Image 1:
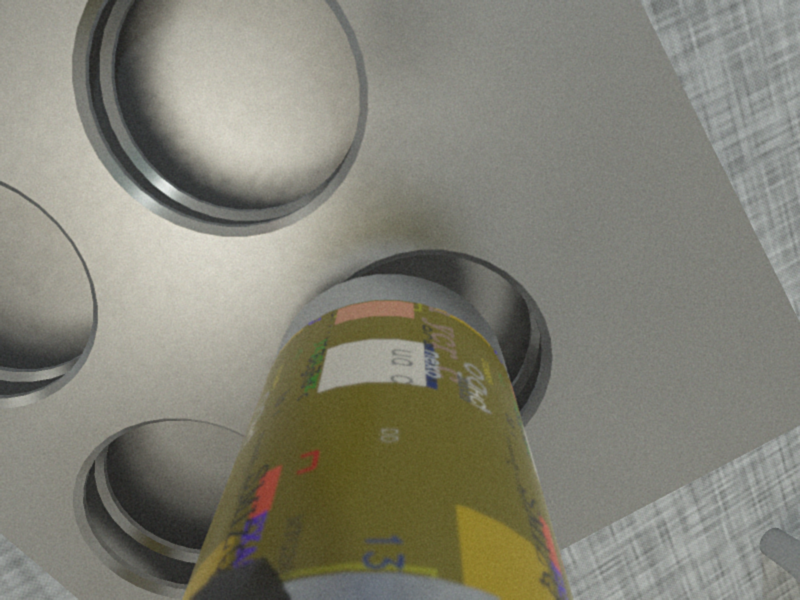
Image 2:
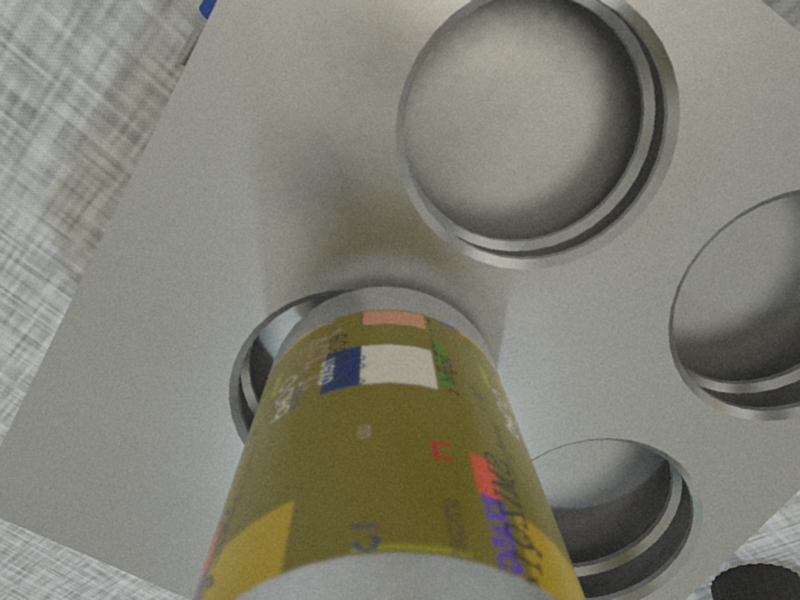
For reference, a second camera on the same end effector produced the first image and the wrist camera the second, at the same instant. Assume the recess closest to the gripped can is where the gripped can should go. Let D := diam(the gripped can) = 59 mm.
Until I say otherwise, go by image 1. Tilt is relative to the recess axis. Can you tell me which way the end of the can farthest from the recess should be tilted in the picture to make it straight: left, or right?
Right
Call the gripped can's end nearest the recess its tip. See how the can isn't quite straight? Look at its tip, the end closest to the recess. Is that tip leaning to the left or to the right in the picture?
Right
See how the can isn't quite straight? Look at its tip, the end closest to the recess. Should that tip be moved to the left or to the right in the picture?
Left
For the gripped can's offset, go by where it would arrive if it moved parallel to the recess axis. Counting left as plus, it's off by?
10.3 mm
